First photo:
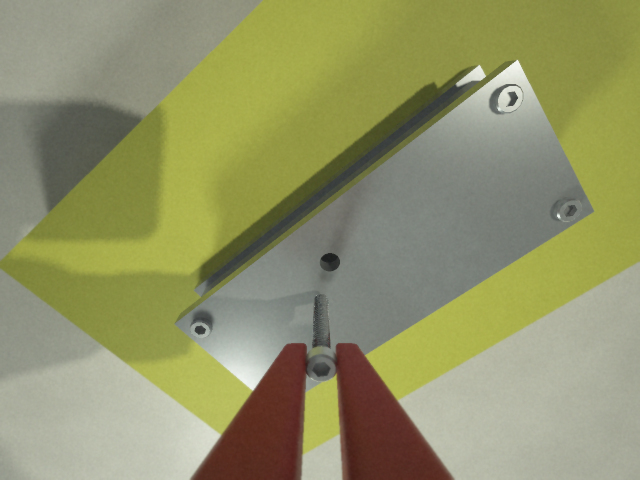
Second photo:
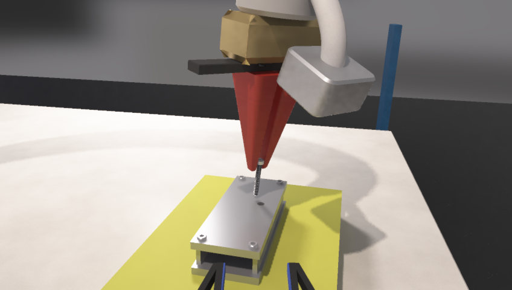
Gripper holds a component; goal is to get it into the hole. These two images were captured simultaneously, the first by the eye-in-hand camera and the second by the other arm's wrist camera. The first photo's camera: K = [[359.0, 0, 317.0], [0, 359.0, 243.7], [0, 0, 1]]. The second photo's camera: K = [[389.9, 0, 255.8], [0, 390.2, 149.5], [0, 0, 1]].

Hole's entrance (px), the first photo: (329,262)
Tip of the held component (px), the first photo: (321,300)
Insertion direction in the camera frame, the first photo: [-0.02, -0.40, 0.92]
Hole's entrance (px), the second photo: (260,203)
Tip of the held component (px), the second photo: (255,194)
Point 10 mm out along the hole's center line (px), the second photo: (261,191)
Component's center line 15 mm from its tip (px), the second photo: (257,177)
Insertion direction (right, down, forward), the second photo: [-0.02, 0.94, 0.33]
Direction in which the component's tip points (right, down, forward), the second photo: [-0.12, 0.91, 0.40]
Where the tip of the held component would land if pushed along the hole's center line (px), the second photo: (255,198)
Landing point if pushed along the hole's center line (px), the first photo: (320,293)
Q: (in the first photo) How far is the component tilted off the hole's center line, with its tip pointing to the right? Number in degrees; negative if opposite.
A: +1.2
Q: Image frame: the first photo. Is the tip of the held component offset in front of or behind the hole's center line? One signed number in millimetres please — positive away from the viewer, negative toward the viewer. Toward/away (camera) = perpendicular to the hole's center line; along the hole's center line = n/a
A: +9
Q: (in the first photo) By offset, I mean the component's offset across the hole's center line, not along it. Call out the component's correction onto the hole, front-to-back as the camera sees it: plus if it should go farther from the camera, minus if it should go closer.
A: -9 mm
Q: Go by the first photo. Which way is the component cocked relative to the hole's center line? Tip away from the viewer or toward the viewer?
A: Away
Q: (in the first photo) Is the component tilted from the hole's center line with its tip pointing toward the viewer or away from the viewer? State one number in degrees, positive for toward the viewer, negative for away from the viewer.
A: -6.7
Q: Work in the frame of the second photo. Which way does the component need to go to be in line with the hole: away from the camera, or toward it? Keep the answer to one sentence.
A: It needs to go toward the camera.
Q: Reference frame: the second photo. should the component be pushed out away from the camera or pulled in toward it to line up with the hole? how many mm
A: pulled in toward the camera, 9 mm
